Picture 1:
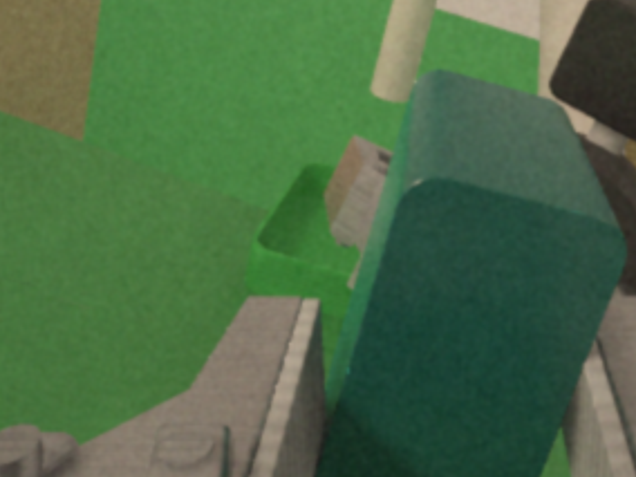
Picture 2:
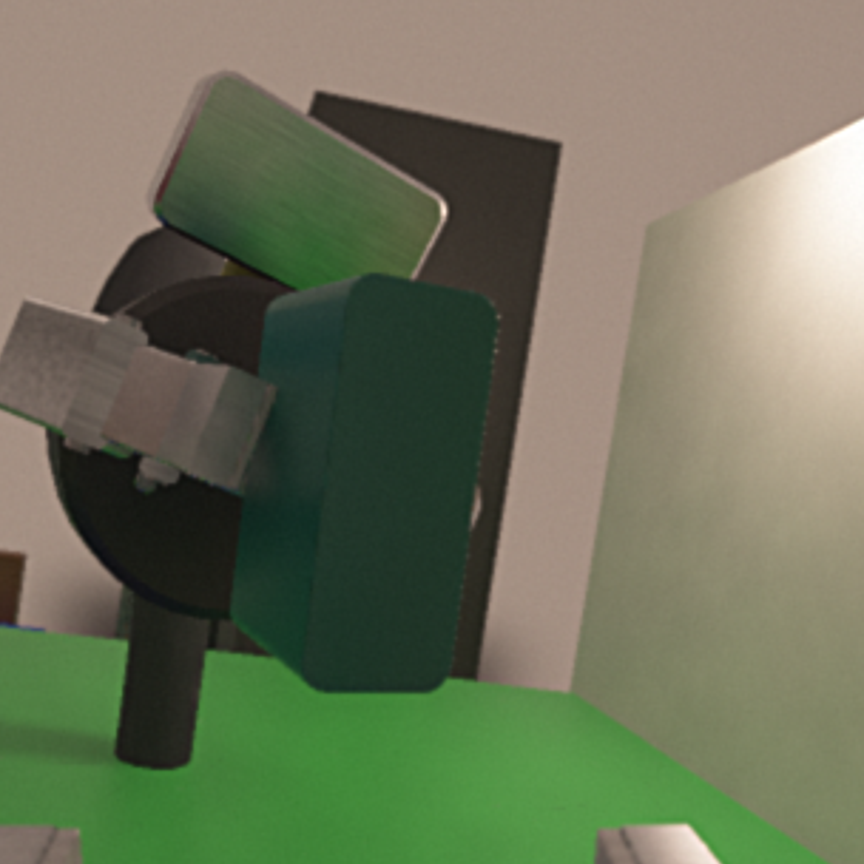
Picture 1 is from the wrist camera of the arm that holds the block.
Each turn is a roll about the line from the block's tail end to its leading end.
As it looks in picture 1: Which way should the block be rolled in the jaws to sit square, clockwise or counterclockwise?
counterclockwise
